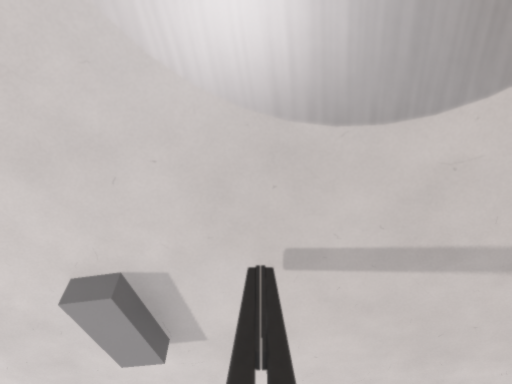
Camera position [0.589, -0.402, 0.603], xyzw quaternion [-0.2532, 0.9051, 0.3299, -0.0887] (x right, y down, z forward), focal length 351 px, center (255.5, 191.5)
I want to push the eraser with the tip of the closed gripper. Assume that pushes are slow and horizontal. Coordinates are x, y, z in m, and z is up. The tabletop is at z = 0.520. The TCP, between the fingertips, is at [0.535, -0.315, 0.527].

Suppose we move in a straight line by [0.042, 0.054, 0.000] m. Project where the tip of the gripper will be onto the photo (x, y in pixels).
[99, 313]

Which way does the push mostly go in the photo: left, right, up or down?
left

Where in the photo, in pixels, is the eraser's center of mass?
[121, 324]

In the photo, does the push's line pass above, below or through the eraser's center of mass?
Above it

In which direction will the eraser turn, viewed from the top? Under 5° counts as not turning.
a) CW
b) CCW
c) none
b

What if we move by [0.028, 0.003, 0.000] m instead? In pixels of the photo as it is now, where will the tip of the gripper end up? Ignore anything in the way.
[182, 253]

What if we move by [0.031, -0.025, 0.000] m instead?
[214, 194]
